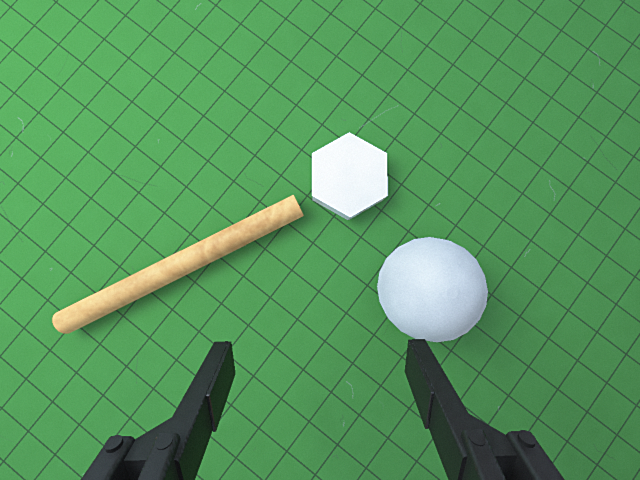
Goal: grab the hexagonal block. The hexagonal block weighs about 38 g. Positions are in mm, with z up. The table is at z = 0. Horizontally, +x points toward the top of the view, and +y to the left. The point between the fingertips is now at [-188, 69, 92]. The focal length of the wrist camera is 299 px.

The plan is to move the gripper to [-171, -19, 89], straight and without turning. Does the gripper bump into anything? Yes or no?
No
